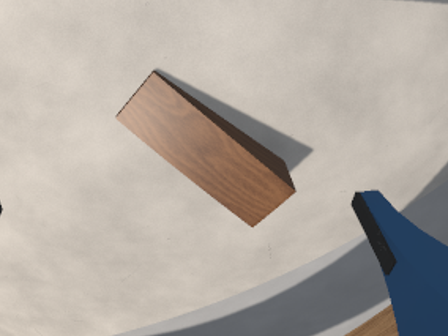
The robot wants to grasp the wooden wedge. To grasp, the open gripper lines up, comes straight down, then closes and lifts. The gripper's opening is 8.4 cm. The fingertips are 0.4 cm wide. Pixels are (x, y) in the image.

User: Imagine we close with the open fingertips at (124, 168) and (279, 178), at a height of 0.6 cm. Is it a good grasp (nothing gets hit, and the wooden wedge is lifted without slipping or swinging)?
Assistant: No
